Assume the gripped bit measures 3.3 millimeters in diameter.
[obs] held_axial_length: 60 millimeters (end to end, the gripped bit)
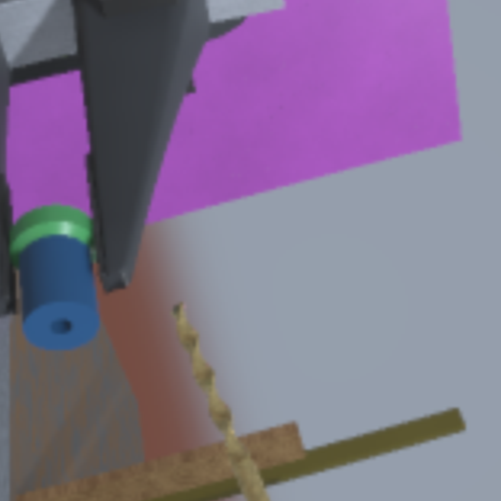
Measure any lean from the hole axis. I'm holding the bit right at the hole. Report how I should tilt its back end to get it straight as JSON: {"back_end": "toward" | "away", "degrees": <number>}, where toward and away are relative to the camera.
{"back_end": "away", "degrees": 3}
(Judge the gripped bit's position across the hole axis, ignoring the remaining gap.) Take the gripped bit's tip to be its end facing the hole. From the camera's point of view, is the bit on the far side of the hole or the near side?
The near side
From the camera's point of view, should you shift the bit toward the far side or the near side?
The far side
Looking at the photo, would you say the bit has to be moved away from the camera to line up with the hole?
Yes
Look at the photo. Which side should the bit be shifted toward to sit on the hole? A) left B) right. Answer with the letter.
A
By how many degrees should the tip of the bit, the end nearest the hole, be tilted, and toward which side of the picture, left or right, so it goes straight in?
8° to the right
